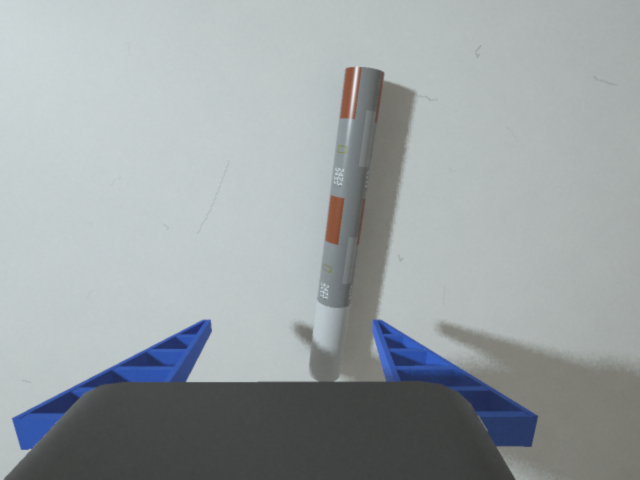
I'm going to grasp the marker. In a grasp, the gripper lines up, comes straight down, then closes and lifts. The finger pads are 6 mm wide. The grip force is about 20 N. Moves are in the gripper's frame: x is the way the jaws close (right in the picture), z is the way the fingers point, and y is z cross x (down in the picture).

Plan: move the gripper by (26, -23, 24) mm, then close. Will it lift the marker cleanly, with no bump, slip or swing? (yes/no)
yes
